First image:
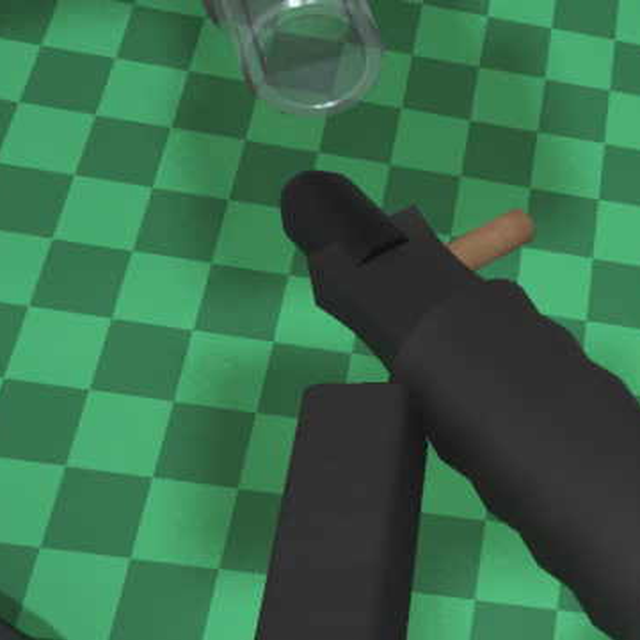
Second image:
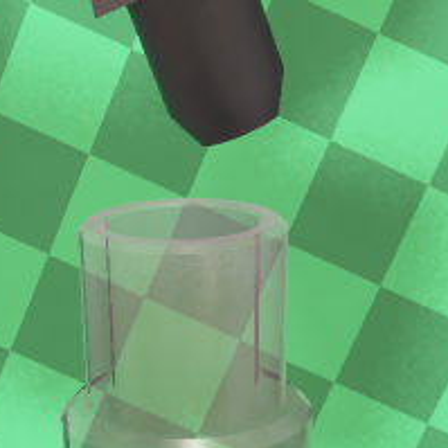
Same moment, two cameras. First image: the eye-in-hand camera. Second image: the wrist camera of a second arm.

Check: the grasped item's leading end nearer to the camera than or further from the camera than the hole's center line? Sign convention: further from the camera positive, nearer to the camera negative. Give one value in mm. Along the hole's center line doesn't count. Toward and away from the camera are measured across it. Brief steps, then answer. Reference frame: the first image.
The first image: tip at [305, 195], hole at [315, 63]
The second image: tip at [239, 128], hole at [182, 219]
Let g be the gap along the axis, d the offset away from the first image's camera, and s the offset to the right in the first image
s ≈ -4.0 mm
In the first image it looks 9.5 mm out along the axis: 0.6 g + 0.8 d + 0.03 s = 9.5
In the second image it looks 5.0 mm out along the axis: 0.97 g + 0.23 d - 0.01 s = 5.0
Solving: g = 2.8 mm, d = 10.0 mm
So: 10.0

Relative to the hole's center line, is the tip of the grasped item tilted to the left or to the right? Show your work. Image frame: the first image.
Tip at [305, 195]
30 mm back along its center line: [534, 424]
If it were straight, that would be at [398, 492]
The difference has a component of 151.6 px to the right
At about 14.34 px/mm, that's 151.6 / 14.34 = 10.6 mm
Its back end leans asin(10.6 / 30) = 21° that way, so its tip points to the left
So: left

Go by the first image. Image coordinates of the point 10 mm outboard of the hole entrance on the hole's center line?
[345, 149]

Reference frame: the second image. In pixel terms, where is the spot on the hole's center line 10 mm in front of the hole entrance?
[178, 11]

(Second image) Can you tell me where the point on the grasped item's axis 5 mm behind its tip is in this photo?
[208, 43]

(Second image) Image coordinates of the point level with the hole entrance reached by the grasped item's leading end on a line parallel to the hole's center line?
[239, 177]

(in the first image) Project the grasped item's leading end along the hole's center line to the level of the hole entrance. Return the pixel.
[298, 172]

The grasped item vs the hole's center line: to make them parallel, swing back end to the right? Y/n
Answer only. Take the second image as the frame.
yes
